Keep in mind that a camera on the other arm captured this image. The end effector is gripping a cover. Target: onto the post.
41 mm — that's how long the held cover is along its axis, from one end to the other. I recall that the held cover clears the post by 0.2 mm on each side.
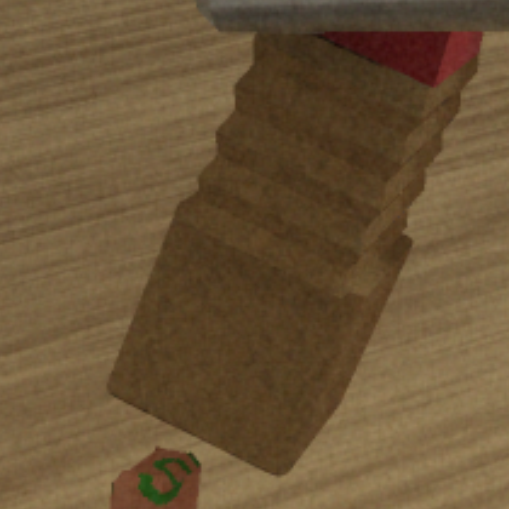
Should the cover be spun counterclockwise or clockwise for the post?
Clockwise
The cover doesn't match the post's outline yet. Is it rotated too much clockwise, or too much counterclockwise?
It's rotated too much counterclockwise.
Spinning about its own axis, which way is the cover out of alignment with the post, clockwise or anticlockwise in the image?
It's out anticlockwise.
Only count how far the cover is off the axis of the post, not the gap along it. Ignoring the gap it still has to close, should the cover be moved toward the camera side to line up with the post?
Yes
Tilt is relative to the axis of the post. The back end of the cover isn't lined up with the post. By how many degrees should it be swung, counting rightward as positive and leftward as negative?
-16°
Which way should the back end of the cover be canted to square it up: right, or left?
It should be canted left.
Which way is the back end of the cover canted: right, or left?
It's canted right.
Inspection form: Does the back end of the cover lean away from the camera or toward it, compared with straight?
The back end leans 9° toward the camera.
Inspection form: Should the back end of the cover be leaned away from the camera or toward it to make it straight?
The back end should be leaned 9° away from the camera.
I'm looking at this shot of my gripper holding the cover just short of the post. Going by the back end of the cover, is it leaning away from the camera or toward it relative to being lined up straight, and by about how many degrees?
Toward the camera, 9°
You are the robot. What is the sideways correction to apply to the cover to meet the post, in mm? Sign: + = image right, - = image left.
-4.0 mm
